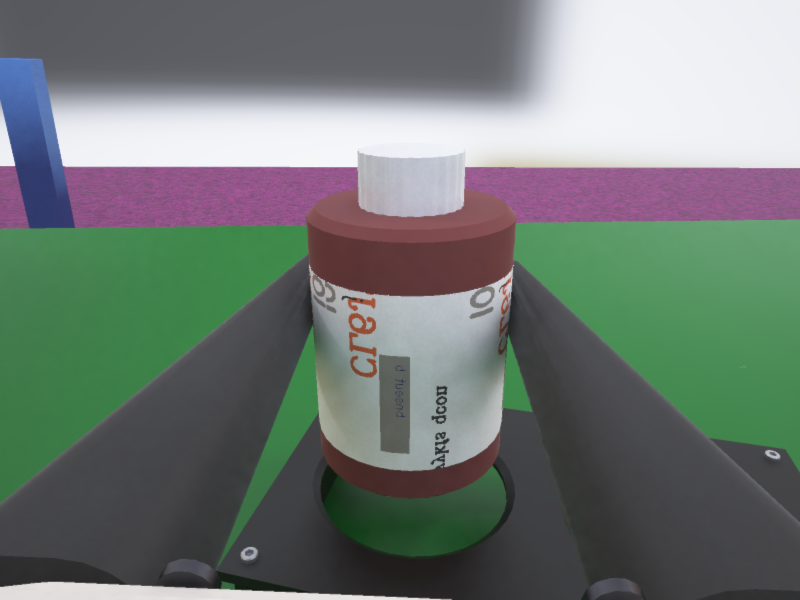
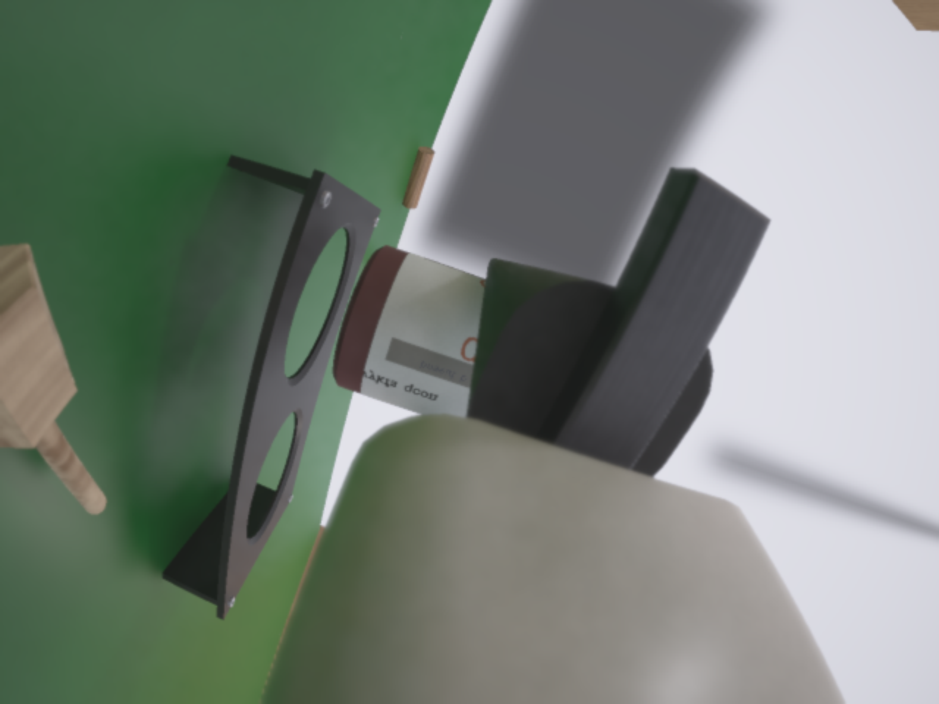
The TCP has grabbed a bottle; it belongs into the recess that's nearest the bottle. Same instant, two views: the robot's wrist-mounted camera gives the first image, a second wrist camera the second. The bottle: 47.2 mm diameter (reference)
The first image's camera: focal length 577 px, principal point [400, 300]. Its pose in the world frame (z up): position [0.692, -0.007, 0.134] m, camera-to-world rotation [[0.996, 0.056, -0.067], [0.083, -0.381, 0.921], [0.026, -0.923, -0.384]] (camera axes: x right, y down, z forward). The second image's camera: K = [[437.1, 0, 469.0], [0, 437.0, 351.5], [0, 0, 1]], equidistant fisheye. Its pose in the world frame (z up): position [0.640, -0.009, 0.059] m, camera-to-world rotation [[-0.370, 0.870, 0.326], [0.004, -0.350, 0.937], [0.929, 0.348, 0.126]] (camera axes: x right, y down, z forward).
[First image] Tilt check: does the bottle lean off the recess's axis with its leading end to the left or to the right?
Right
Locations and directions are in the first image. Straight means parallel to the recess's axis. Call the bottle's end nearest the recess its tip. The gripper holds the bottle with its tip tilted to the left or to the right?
The tip is tilted to the right.
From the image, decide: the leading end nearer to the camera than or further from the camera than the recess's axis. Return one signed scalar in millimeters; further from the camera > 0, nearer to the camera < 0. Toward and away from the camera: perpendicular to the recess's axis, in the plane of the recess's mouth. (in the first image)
0
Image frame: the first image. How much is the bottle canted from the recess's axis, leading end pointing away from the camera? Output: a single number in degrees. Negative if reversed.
0
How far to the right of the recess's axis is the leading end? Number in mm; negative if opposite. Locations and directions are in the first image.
-1
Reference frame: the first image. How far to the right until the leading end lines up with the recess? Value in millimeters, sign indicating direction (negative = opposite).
1
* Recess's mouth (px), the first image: [413, 478]
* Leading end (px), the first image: [410, 442]
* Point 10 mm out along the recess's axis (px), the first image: [414, 449]
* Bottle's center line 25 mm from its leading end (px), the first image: [410, 360]
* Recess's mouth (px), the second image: [322, 305]
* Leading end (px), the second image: [357, 313]
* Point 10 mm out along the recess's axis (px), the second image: [350, 316]
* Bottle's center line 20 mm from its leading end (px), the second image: [416, 334]
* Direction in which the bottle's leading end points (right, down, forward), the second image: [-0.94, -0.32, -0.12]
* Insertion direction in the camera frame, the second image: [-0.93, -0.35, -0.13]
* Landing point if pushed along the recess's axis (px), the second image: [323, 301]
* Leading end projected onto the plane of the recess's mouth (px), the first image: [408, 478]
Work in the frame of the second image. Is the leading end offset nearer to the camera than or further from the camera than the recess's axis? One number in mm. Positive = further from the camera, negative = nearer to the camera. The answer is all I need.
0
